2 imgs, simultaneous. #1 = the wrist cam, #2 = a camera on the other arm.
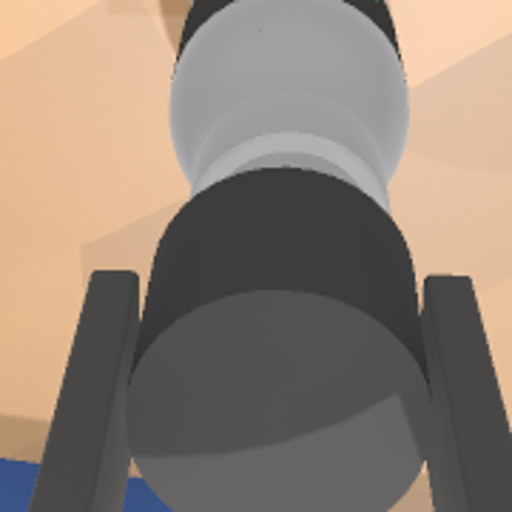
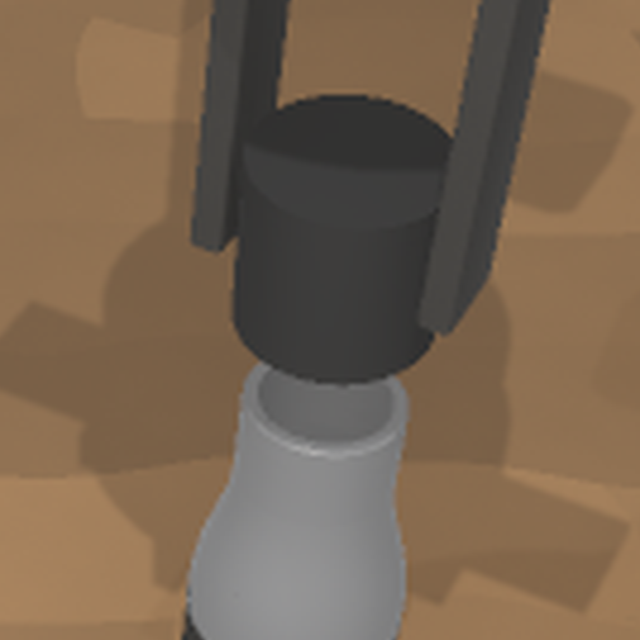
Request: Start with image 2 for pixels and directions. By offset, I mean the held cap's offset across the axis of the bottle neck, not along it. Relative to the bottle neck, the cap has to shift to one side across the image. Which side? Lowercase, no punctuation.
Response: right
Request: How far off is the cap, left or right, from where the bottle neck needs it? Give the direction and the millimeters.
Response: 0.7 mm left
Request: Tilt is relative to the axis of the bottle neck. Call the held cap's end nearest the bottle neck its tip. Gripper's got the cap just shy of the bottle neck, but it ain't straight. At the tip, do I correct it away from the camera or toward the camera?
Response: Toward
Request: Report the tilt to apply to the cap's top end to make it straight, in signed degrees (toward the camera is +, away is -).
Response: -2°
